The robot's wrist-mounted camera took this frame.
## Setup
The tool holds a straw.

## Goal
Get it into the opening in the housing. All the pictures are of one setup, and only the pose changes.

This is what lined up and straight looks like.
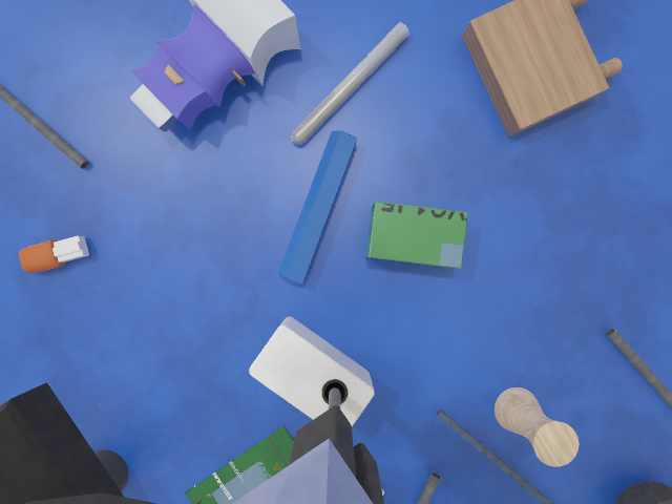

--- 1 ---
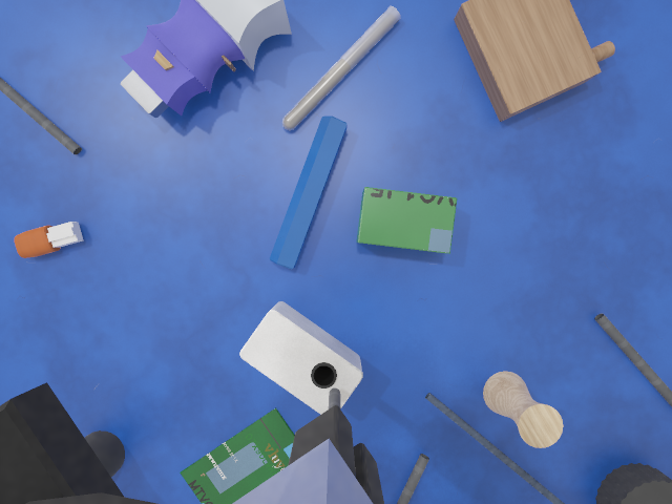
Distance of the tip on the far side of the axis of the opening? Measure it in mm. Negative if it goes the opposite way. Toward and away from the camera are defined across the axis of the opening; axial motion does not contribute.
7.1

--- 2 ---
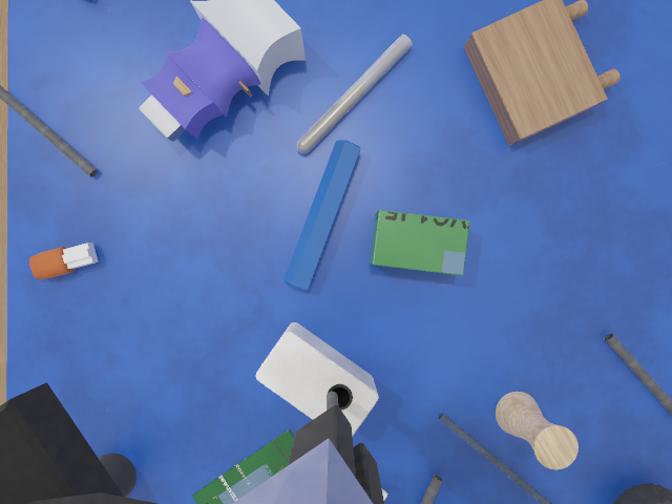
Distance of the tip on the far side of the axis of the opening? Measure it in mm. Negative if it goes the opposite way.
-2.3

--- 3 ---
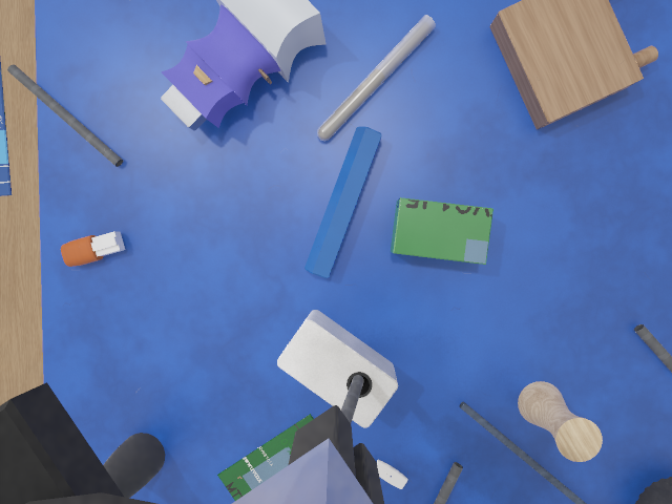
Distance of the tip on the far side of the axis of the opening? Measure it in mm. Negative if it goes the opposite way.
-5.6

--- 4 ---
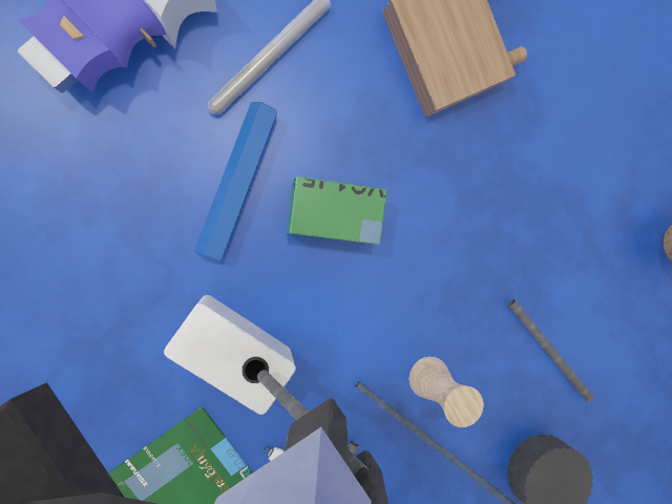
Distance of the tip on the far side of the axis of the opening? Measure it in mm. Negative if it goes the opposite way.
0.3

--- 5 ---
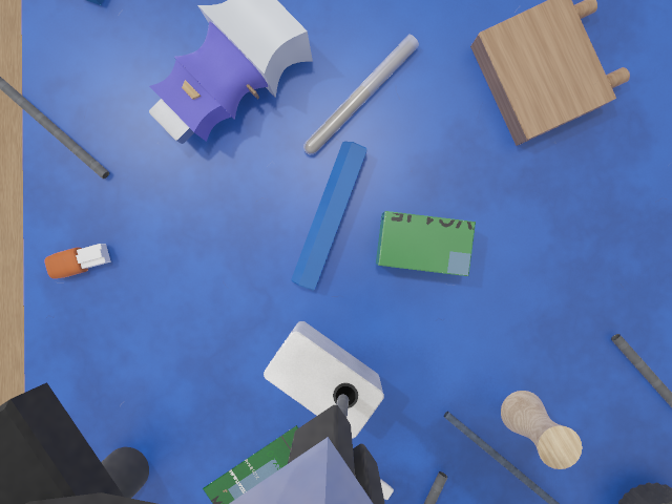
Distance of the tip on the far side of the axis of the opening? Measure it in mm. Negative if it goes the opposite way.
-1.6
